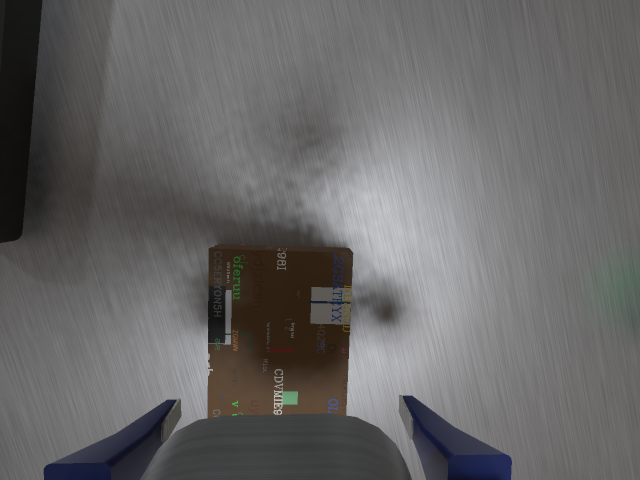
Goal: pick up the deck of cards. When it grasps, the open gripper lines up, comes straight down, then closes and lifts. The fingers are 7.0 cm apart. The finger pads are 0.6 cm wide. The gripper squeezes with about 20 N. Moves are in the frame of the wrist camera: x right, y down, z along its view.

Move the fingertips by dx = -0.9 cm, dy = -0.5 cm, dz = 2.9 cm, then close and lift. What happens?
The fingers miss it, and close on air.

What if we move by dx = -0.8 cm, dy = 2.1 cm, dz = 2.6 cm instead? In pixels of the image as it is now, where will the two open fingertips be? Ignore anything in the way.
(184, 433) and (366, 430)

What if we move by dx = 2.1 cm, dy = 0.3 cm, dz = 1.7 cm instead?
(255, 394) and (446, 391)

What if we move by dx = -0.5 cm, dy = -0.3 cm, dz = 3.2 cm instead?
(196, 366) and (371, 363)

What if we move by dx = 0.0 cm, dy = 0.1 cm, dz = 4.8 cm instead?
(217, 365) and (377, 363)

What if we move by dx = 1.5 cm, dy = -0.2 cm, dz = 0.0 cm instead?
(229, 400) and (446, 396)
